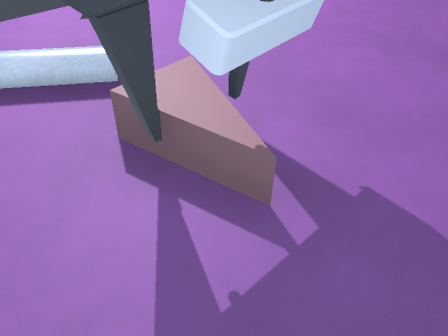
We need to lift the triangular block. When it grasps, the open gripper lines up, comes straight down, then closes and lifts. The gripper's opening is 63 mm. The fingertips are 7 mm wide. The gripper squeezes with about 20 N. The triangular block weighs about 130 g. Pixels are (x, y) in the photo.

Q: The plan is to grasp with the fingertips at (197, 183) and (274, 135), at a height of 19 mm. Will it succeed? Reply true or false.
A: true
